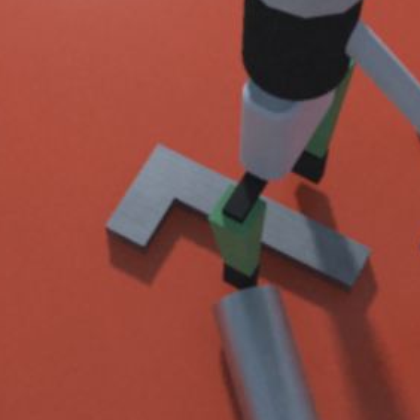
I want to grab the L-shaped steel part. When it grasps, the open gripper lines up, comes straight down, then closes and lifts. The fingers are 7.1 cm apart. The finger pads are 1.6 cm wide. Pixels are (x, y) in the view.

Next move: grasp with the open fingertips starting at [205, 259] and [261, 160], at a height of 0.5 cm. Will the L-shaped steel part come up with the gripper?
Yes.
